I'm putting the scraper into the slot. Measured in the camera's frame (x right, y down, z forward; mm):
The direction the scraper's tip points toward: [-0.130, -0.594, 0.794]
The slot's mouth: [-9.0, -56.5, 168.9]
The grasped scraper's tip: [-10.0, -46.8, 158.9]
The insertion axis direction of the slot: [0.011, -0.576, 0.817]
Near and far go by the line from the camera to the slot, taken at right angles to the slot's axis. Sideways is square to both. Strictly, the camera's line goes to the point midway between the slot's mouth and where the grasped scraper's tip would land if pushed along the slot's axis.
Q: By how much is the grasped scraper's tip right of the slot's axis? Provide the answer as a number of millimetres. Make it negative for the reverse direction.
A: -0.3

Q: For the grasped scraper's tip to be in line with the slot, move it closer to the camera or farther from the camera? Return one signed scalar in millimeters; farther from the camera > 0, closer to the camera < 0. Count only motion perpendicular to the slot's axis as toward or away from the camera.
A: -2.3

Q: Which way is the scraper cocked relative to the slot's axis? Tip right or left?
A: Left
